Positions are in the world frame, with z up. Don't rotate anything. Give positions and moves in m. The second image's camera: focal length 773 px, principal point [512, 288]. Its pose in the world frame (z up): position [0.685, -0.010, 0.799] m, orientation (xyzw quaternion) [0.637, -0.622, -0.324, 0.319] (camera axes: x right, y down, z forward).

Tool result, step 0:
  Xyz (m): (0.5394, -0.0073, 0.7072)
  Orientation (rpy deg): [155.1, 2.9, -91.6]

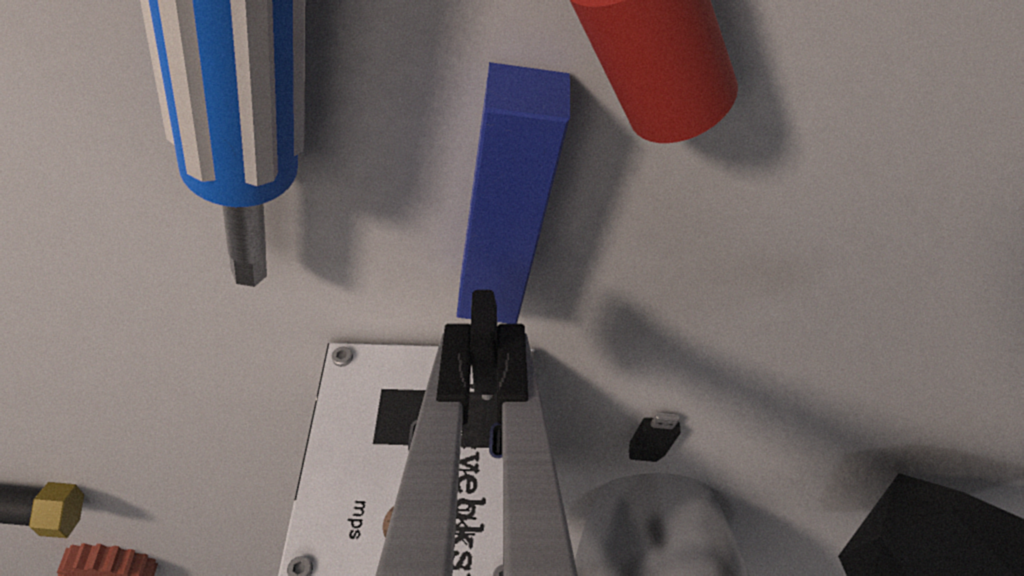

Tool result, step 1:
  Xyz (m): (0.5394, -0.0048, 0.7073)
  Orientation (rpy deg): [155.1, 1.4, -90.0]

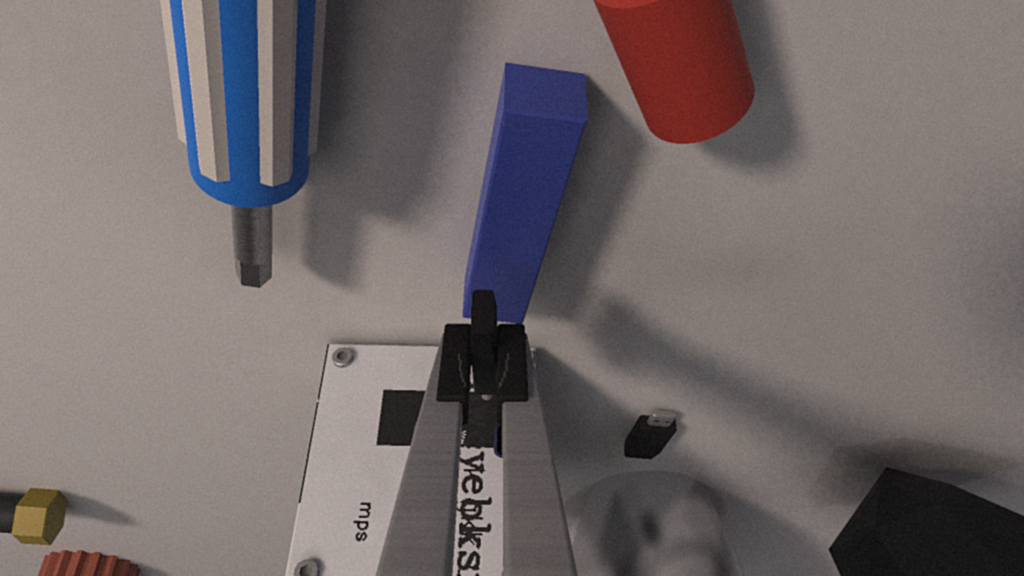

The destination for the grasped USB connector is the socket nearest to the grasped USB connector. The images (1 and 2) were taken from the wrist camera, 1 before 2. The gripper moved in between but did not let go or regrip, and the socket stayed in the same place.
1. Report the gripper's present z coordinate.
0.7073 m
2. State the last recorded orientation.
[155.1, 1.4, -90.0]
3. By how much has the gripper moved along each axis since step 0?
(0.0000, 0.0025, 0.0001)
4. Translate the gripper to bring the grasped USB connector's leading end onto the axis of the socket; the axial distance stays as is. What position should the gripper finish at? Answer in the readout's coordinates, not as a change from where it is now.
(0.5394, -0.0087, 0.7069)
